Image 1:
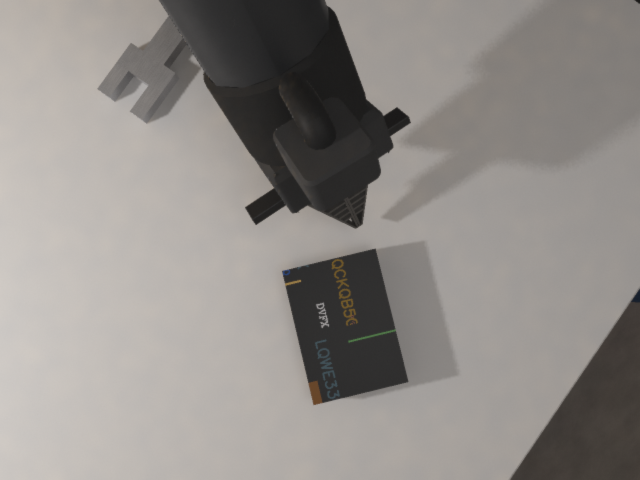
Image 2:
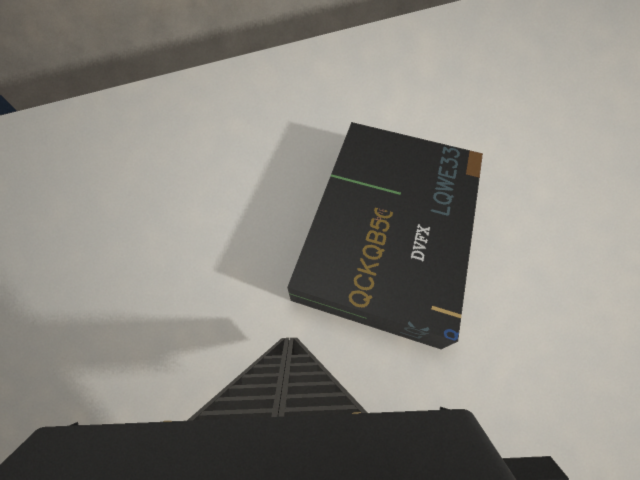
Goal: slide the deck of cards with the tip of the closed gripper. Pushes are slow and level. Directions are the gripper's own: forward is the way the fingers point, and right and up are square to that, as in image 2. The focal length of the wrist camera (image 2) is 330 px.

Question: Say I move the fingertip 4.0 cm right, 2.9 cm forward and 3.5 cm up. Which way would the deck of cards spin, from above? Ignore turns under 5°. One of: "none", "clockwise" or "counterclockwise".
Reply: none

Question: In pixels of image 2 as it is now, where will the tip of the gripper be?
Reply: (380, 237)

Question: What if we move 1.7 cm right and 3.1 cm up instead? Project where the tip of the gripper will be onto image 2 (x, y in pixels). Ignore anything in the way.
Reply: (332, 267)
